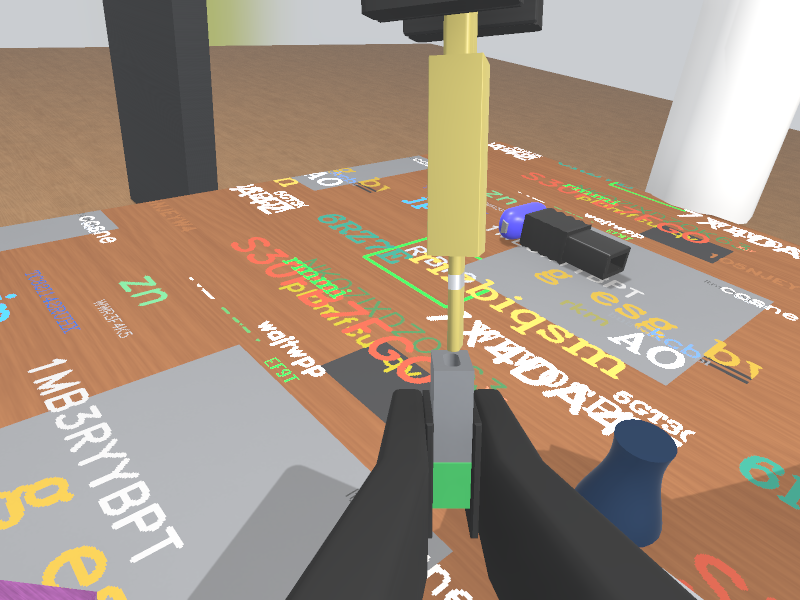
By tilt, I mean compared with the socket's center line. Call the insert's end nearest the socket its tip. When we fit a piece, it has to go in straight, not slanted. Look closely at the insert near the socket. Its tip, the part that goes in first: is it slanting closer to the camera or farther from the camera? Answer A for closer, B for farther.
A
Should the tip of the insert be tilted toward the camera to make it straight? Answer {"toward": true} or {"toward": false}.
{"toward": false}
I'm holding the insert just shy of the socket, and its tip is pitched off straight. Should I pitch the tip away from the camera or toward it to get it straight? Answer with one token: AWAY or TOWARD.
AWAY
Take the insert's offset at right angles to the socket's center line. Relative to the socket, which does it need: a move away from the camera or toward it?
away
